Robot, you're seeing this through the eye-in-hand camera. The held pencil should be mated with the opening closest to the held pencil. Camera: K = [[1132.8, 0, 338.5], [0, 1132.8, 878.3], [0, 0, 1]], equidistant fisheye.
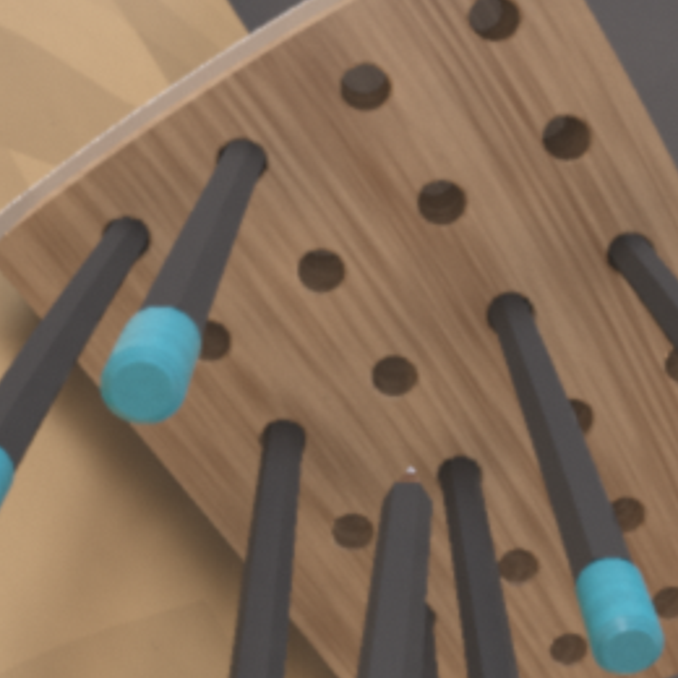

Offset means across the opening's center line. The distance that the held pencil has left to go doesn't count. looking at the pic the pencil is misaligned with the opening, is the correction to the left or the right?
to the left

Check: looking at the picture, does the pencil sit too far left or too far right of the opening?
Too far right

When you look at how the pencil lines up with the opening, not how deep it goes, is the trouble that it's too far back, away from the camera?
Yes

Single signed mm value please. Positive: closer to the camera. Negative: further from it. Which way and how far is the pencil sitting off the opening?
-2.8

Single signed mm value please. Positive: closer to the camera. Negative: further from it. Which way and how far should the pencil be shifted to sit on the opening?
2.8

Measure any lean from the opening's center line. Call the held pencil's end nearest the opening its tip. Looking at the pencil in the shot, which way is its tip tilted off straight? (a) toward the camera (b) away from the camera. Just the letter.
b

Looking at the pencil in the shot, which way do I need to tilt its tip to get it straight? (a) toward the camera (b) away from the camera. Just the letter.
a

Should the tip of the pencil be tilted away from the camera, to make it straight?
No

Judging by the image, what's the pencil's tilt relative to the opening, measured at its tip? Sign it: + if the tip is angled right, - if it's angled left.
4.9°
